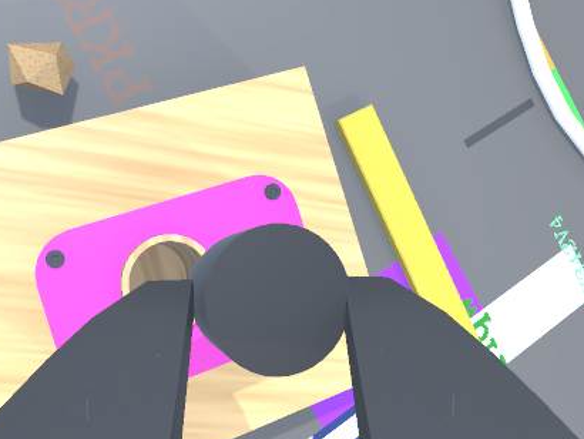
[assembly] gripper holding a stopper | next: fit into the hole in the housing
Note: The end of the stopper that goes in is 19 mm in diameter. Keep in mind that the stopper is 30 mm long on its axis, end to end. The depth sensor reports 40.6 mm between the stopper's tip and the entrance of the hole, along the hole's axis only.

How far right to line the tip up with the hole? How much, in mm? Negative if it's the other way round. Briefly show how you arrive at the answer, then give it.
Tip at x=227, y=289, hole at x=170, y=282
Gap along the axis ≈ 40.6 mm
Pushed straight in, it lands at x=184, y=281
Its miss has a component of 13.6 px right
Scale that way ≈ 4.25 px/mm
Offset = 13.6 / 4.25 = 3.2 mm
=> -3.2
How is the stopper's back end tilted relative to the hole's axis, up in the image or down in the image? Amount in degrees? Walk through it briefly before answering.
Tip at x=227, y=289
30 mm back along its center line: x=279, y=299
If it were straight, that would be at x=284, y=299
The difference has a component of 0.1 px up in the image
At about 7.61 px/mm, that's 0.1 / 7.61 = 0.0 mm
Its back end leans asin(0.0 / 30) = 0° that way
=> 0°
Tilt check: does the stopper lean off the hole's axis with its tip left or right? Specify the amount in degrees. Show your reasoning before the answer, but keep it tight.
Tip at x=227, y=289
30 mm back along its center line: x=279, y=299
If it were straight, that would be at x=284, y=299
The difference has a component of 5.0 px left
At about 7.13 px/mm, that's 5.0 / 7.13 = 0.7 mm
Its back end leans asin(0.7 / 30) = 1° that way, so its tip points right
=> right, 1°
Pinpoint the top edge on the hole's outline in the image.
x=170, y=241
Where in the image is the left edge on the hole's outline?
x=128, y=282
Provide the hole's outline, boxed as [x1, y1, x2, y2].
[128, 241, 210, 324]
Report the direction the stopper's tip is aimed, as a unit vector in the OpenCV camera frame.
[-0.28, 0.08, 0.96]
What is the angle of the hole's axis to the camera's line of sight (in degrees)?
10°
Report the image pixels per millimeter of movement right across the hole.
4.3
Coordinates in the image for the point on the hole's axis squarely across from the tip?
x=210, y=290
